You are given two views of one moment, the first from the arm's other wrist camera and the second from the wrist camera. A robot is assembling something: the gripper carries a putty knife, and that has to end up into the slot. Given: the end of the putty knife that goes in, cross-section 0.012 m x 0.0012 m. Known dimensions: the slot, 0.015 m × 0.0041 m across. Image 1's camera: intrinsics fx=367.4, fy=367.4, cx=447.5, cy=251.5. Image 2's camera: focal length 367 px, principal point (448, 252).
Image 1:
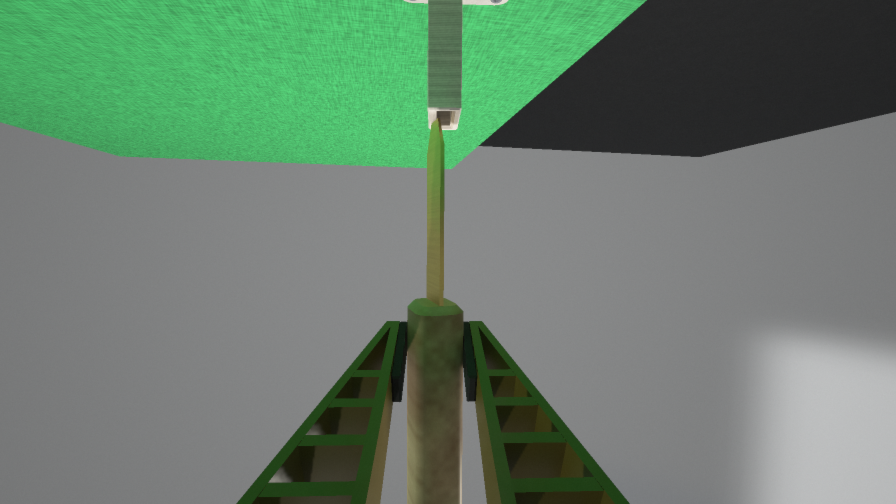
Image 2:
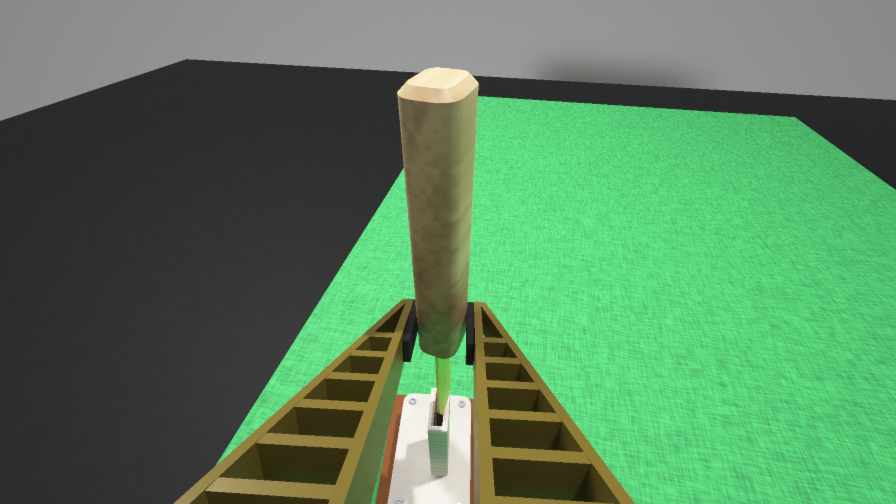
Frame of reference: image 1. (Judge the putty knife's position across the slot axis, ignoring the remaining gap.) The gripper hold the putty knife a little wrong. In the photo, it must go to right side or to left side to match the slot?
Right side

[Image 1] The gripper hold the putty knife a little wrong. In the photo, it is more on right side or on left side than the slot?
Left side
